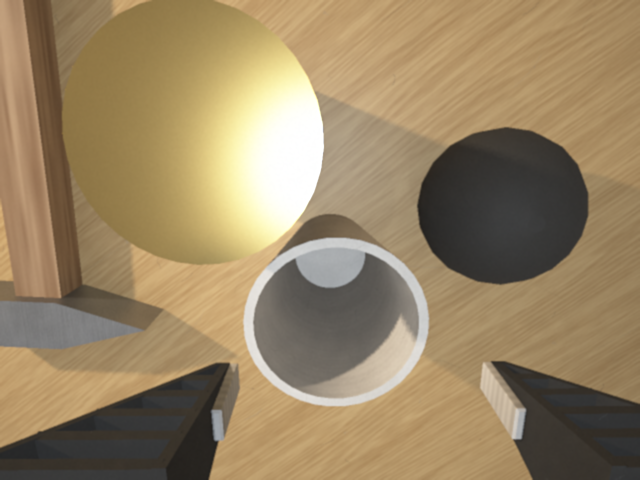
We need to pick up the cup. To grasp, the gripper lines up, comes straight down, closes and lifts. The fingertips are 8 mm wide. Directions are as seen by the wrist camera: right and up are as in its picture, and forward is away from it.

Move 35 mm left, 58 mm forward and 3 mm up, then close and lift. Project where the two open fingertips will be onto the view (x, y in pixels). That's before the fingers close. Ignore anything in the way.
[182, 318] and [337, 317]

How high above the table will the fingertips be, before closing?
78 mm

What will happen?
It's held firmly, and lifts cleanly.
